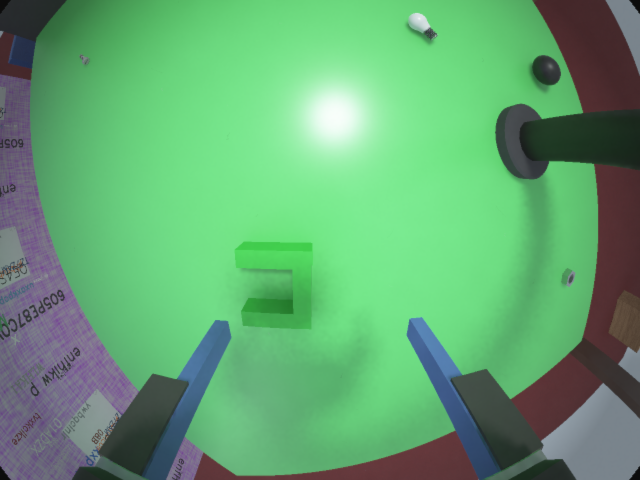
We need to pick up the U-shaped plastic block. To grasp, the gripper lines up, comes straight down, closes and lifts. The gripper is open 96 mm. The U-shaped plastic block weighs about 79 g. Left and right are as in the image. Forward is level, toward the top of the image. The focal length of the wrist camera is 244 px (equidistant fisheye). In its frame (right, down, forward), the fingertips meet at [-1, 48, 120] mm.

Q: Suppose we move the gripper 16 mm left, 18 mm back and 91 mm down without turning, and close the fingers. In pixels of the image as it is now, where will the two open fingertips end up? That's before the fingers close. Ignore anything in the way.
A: [247, 288] and [353, 288]

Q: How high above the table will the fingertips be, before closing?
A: 29 mm

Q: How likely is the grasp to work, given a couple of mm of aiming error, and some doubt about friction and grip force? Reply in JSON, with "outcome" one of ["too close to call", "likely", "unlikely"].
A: {"outcome": "too close to call"}

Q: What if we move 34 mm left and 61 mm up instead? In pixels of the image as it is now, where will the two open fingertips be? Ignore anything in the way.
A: [117, 395] and [364, 431]

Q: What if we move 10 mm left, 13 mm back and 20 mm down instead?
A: [227, 328] and [379, 328]
